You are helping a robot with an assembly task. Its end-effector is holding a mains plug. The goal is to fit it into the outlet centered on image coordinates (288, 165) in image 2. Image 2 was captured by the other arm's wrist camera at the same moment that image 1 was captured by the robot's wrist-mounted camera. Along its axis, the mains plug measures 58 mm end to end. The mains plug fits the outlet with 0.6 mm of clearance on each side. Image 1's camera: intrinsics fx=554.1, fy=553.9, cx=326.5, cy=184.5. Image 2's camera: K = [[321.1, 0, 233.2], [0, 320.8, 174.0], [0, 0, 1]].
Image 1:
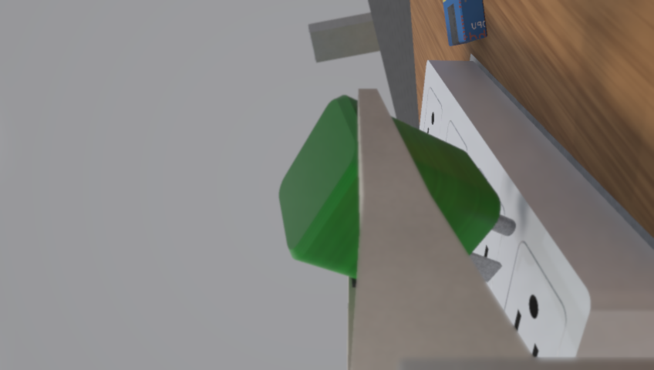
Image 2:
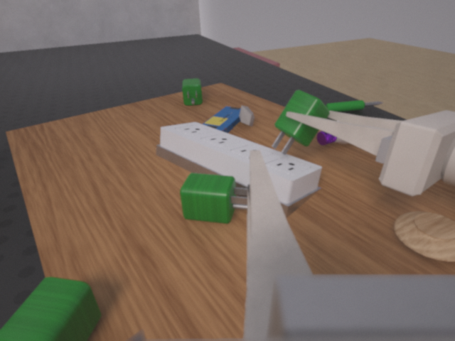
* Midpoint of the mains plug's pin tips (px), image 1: (496, 243)
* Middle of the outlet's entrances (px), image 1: (529, 324)
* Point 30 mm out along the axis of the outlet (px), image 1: (412, 324)
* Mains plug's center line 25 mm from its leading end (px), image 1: (425, 216)
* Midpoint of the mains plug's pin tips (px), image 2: (280, 152)
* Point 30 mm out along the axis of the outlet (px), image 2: (294, 134)
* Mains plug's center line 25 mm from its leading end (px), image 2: (294, 130)
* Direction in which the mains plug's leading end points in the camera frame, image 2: [-0.53, 0.84, 0.12]
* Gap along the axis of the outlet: 5.0 mm
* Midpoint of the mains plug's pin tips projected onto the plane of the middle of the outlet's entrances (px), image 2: (279, 157)
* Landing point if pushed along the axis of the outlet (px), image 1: (514, 244)

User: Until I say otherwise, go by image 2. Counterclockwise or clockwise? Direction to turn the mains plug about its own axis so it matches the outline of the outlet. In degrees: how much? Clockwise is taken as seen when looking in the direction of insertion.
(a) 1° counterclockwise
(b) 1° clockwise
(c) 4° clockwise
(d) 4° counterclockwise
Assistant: d

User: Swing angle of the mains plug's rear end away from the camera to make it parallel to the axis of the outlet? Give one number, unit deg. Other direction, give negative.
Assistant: -19

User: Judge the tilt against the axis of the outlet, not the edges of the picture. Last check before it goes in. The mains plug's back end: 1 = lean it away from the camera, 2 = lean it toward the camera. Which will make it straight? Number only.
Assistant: 2

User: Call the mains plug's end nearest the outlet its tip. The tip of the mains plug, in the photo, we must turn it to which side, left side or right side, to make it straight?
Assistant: right

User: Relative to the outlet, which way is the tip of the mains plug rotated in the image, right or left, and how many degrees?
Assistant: Left, 23 degrees

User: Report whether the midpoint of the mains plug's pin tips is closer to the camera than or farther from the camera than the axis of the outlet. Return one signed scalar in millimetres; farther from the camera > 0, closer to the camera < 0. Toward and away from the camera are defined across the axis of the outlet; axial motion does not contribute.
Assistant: 19.9

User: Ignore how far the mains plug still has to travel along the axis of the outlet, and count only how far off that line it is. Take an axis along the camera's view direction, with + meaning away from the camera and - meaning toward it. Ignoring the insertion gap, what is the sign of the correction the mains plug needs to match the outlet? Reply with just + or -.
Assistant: -

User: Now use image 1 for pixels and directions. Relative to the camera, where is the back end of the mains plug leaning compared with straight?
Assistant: Toward the camera

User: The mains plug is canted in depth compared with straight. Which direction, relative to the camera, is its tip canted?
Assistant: Away from the camera
